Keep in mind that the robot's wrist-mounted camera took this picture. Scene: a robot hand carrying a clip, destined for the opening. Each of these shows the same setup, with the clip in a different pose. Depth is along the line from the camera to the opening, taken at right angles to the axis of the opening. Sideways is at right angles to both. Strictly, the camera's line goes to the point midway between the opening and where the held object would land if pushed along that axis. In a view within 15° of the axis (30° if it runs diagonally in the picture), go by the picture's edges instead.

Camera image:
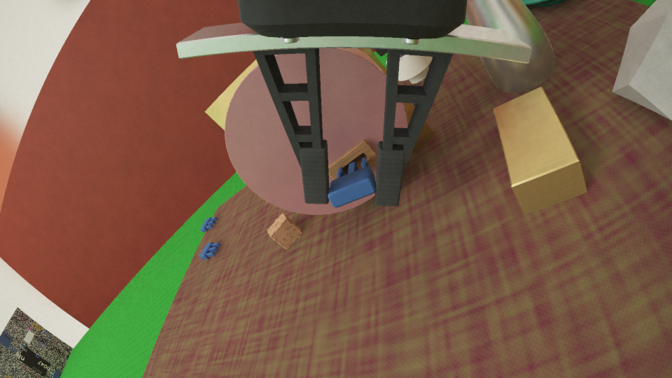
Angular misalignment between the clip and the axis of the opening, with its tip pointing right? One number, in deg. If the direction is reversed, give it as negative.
5

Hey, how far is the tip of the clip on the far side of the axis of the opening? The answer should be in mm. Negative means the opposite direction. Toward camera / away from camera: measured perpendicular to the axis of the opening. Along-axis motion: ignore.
0

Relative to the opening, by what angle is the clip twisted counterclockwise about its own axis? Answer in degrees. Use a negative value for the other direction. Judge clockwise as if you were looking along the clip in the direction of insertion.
-14

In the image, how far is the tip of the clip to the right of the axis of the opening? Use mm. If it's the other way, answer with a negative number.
0
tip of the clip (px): (353, 166)
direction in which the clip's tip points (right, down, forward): [0.08, -0.42, 0.91]
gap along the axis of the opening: 1 mm

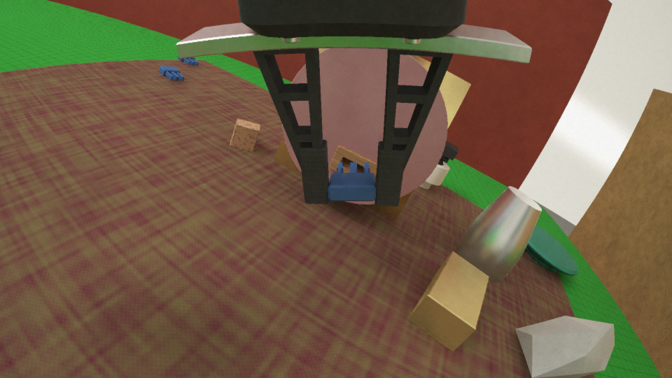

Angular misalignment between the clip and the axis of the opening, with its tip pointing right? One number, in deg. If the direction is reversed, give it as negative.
-8

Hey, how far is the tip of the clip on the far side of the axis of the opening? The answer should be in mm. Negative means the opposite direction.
-6

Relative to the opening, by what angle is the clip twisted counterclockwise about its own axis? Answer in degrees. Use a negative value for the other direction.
25
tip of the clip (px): (353, 166)
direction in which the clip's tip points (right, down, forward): [0.08, -0.42, 0.91]
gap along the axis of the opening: 16 mm

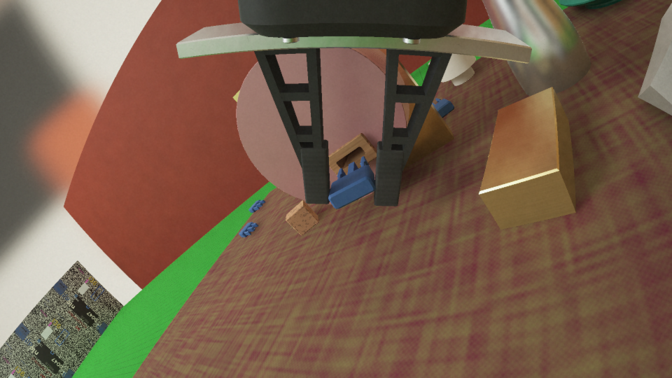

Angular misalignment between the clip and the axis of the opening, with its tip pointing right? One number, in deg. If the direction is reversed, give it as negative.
-6

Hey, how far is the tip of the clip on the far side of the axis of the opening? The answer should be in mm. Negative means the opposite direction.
2

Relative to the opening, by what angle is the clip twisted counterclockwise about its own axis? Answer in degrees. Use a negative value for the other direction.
-9

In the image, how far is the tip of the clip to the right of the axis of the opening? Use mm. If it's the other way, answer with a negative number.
3
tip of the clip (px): (353, 166)
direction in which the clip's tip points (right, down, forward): [0.08, -0.42, 0.91]
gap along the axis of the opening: 4 mm

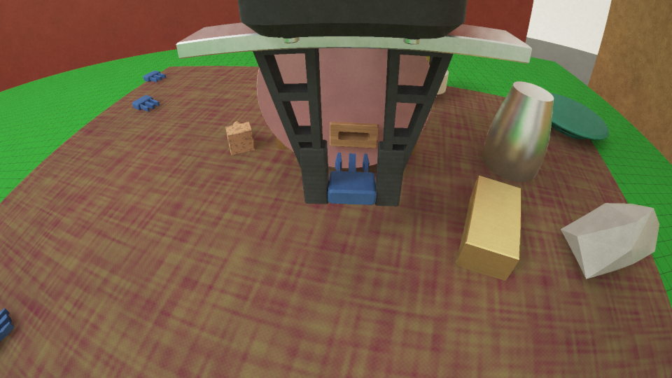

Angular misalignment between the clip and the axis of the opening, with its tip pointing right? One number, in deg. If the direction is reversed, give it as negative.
-2

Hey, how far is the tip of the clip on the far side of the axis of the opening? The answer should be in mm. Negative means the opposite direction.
0

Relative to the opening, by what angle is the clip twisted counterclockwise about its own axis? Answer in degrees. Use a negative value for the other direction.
0

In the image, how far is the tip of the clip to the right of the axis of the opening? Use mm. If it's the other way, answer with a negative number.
0
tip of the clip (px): (352, 157)
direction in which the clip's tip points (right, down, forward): [0.04, -0.61, 0.79]
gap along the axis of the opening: 20 mm

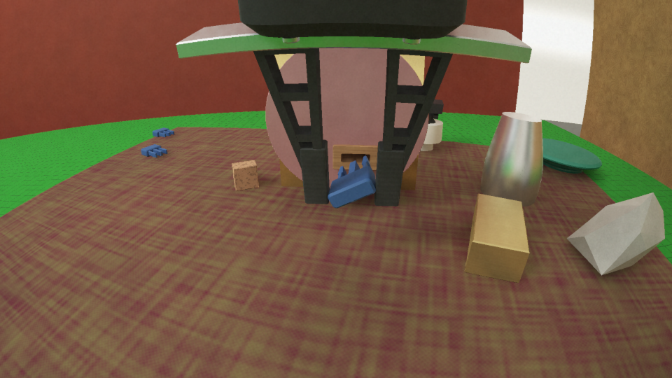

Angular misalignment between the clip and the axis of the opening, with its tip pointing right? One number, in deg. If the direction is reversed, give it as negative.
1

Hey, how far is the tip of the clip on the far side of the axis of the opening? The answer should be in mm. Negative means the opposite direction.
-4

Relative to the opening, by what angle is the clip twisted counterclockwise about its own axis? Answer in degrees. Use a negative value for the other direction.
27
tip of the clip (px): (354, 165)
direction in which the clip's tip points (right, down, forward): [0.10, -0.44, 0.89]
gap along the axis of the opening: 22 mm

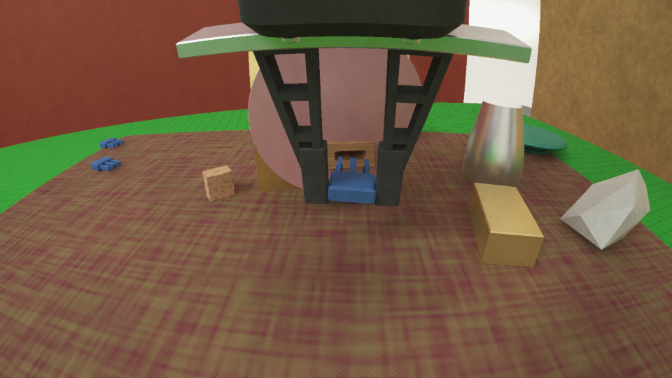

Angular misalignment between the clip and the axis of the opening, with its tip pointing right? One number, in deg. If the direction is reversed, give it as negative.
12

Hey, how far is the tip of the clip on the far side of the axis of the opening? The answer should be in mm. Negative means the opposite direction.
0

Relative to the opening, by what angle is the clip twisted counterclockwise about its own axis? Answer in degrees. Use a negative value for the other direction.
-3

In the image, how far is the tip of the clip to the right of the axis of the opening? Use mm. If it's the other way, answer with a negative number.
0
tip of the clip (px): (353, 161)
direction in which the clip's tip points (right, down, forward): [0.06, -0.51, 0.86]
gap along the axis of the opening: 9 mm

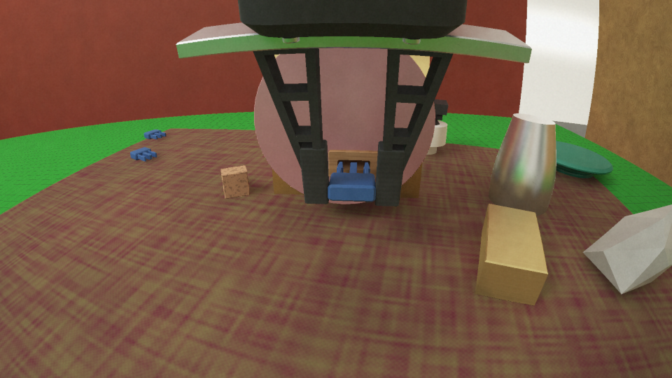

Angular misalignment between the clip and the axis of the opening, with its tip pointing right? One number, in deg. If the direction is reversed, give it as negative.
0

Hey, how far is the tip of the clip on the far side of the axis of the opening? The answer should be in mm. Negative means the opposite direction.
0

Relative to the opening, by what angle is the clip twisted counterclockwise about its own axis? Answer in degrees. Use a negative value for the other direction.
0

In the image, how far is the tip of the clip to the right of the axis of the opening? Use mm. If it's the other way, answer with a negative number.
0
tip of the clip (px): (353, 166)
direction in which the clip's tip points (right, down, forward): [0.08, -0.42, 0.91]
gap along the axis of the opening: 2 mm

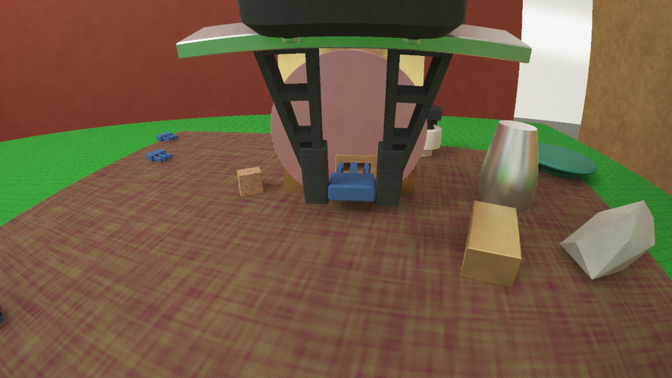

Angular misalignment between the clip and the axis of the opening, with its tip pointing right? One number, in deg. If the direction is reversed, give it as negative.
0

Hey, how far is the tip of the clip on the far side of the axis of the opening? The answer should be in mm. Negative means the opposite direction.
-11

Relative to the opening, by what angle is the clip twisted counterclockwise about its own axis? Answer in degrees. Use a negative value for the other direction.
0

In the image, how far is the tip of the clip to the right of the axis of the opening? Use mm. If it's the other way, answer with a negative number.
-2
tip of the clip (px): (353, 166)
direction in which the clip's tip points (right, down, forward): [0.08, -0.42, 0.91]
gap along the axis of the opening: 28 mm
